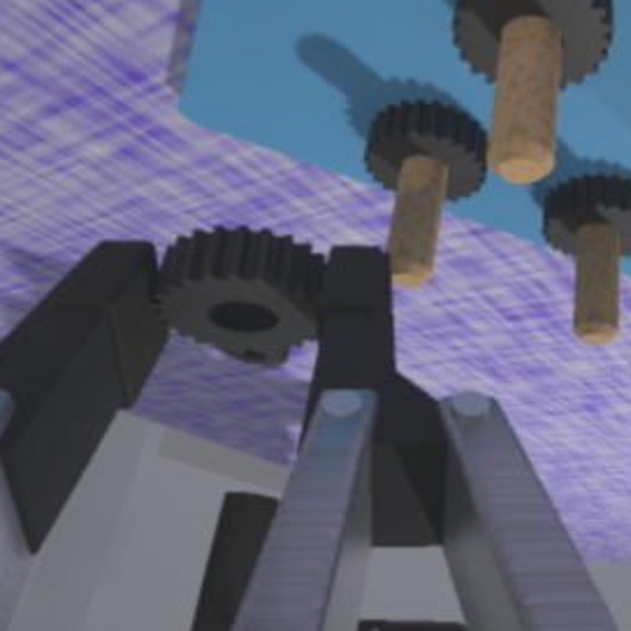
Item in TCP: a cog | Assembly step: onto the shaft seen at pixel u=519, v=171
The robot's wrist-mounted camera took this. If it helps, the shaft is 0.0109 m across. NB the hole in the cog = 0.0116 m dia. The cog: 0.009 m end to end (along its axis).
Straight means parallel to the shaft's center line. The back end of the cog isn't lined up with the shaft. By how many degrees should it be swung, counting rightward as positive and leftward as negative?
-6.9°

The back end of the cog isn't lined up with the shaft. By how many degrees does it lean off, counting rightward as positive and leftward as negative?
+6.9°

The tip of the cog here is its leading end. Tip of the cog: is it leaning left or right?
Left.

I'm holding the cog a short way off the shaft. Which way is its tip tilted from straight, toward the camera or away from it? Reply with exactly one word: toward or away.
away

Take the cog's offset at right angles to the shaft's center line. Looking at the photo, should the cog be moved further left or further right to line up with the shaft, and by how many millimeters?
Further right, 40 mm

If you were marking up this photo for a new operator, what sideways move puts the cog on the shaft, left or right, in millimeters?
Right, 40 mm

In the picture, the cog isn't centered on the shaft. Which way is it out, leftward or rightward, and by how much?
Leftward, 40 mm

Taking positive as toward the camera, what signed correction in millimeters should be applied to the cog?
+29 mm

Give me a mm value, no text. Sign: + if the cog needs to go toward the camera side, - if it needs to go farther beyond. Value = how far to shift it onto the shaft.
29

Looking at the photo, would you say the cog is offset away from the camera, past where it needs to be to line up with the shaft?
Yes
